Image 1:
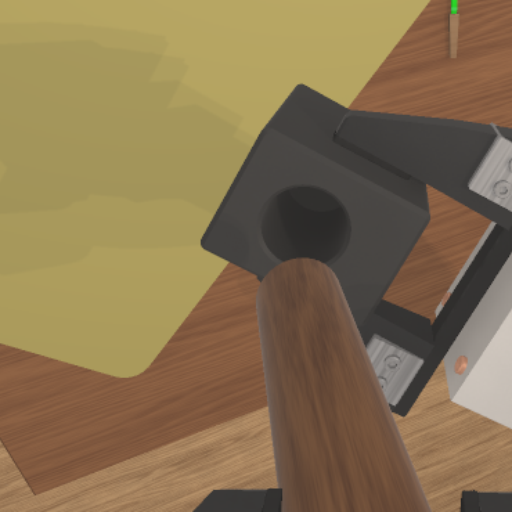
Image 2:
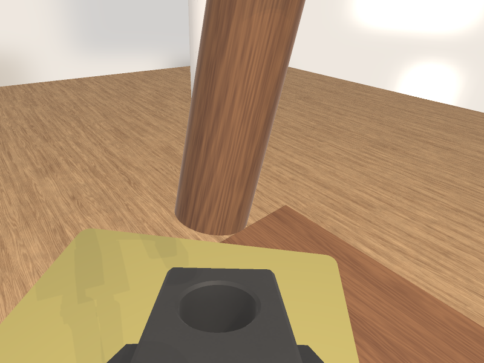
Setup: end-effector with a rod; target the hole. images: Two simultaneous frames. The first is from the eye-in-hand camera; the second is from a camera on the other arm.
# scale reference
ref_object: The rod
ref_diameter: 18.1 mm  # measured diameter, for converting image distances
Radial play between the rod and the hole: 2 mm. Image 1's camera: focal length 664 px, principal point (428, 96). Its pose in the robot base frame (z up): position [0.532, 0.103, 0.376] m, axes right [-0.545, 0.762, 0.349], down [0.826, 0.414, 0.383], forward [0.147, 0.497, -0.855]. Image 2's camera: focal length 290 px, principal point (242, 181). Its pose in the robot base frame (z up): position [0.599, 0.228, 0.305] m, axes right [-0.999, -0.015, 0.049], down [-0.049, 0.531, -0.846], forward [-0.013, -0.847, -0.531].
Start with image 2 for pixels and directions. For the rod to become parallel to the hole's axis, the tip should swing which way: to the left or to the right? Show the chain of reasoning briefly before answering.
Tip at (211, 214)
30 mm back along its center line: (236, 91)
If it were straight, that would be at (215, 88)
The difference has a component of 21.1 px to the right
At about 4.56 px/mm, that's 21.1 / 4.56 = 4.6 mm
Its tail end leans asin(4.6 / 30) = 9° that way, so its tip points to the left
Answer: right

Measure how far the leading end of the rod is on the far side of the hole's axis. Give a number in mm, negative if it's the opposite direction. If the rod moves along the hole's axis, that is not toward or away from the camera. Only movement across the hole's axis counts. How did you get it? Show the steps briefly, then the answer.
Image 2: tip at (211, 214), hole at (218, 302)
Image 1: tip at (298, 297), hole at (304, 229)
Let g be the gap along the axis, d the offset away from image 2's camera, and s the offset to the right in image 2
s ≈ -2.6 mm
In image 2 it looks 20.3 mm out along the axis: 0.83 g + 0.55 d + 0.01 s = 20.3
In image 1 it looks 3.7 mm across the axis (right is positive): -0.99 d + 0.16 s = 3.7
Solving: g = 27.2 mm, d = -4.2 mm
Answer: -4.2

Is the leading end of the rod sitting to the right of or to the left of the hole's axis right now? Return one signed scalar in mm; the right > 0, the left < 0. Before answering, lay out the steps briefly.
Tip at (211, 214), hole at (218, 302)
Gap along the axis ≈ 27.1 mm
Pushed straight in, it lands at (208, 312)
Its miss has a component of 9.5 px to the left
Scale that way ≈ 3.67 px/mm
Offset = 9.5 / 3.67 = 2.6 mm
Answer: -2.6

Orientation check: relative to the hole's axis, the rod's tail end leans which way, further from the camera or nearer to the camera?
nearer
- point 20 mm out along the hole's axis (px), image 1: (291, 264)
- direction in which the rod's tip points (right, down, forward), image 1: [-0.30, -0.16, 0.94]
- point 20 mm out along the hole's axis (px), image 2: (220, 235)
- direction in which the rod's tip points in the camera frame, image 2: [-0.22, 0.90, 0.37]
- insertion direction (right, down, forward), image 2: [-0.05, 0.98, 0.19]
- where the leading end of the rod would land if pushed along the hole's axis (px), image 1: (314, 244)
